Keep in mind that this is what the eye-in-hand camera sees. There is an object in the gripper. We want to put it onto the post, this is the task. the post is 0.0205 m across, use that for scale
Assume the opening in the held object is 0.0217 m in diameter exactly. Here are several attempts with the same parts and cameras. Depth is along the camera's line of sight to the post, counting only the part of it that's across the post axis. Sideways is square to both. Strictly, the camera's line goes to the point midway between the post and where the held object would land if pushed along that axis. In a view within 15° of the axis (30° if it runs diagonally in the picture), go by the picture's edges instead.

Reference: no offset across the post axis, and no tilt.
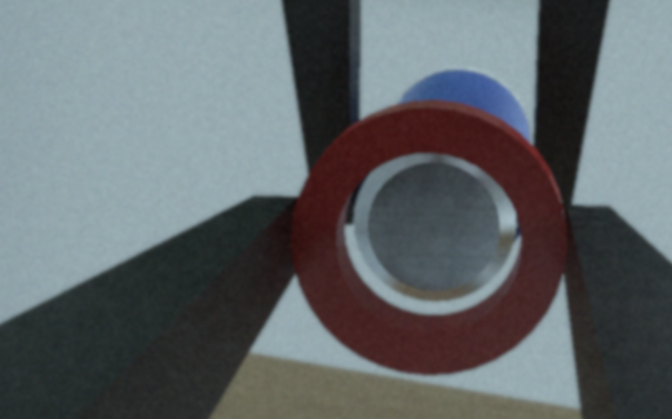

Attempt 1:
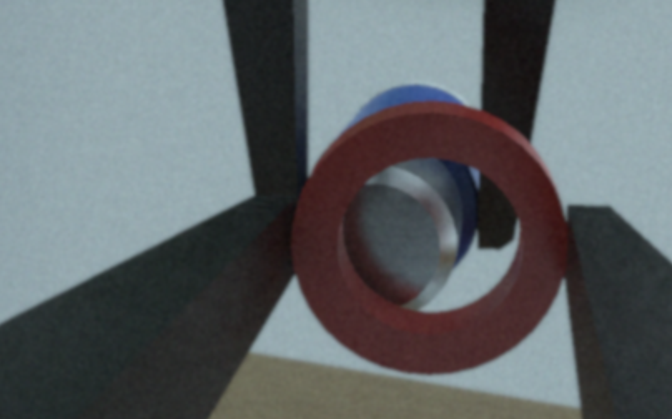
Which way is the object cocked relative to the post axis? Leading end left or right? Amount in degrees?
4.4° left
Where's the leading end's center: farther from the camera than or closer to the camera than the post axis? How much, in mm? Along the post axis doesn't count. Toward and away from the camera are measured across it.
5.2 mm closer
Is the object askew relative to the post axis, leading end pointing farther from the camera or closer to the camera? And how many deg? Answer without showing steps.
2.4° closer
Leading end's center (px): (431, 229)

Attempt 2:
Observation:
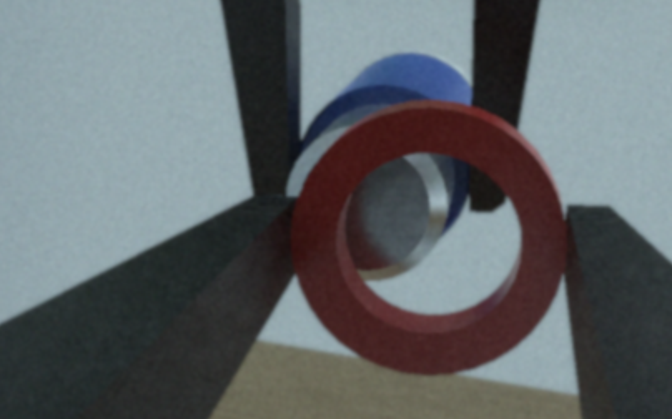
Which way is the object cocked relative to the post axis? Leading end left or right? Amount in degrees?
0.1° left
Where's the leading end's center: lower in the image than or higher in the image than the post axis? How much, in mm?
2.1 mm lower
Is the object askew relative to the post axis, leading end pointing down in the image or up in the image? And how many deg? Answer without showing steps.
0.6° down
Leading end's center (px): (433, 229)

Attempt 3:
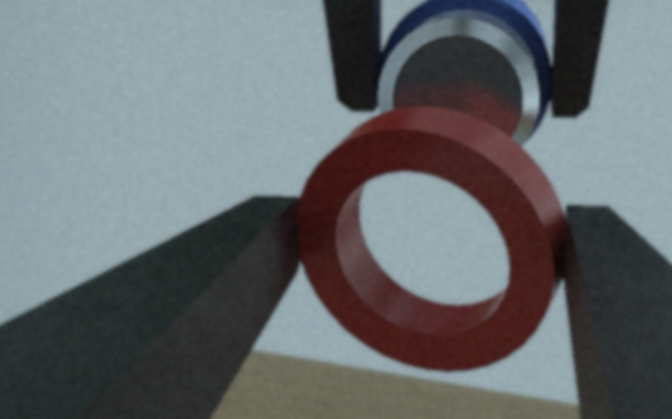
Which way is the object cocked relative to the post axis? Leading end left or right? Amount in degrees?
16.5° right
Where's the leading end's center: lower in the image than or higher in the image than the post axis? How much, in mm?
15.0 mm lower
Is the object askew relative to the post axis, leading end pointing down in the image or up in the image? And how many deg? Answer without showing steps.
14.0° up
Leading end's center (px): (441, 228)

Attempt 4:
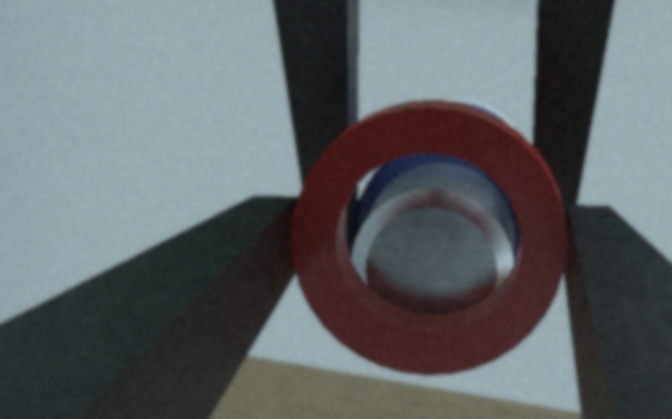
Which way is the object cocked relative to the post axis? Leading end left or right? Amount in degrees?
0.0°
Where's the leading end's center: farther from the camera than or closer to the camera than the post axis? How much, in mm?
5.5 mm closer
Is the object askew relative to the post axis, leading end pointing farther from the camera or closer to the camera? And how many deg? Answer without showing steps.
0.0°
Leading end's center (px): (433, 229)

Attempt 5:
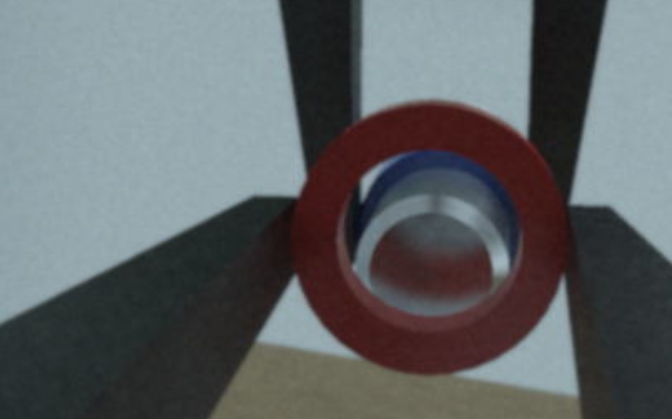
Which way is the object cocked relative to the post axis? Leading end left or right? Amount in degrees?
1.0° left
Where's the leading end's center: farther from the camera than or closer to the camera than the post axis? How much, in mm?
8.2 mm closer
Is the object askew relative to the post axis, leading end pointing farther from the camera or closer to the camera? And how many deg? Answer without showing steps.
3.7° farther
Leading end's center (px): (432, 230)

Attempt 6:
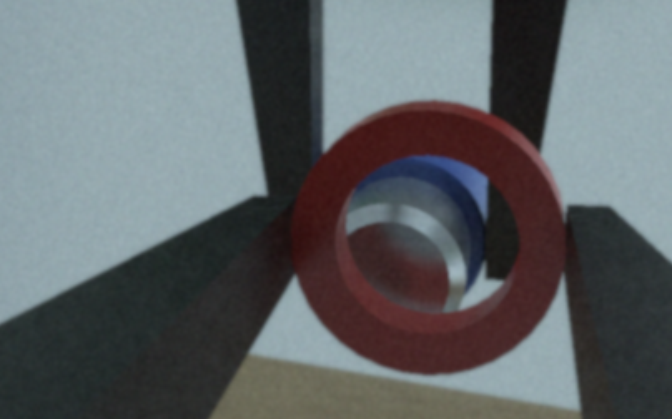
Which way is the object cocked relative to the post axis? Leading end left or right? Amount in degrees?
1.2° right
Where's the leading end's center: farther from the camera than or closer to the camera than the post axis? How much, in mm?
11.0 mm closer
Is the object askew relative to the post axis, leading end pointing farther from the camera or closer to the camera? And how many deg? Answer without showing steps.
2.5° closer
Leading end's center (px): (433, 229)
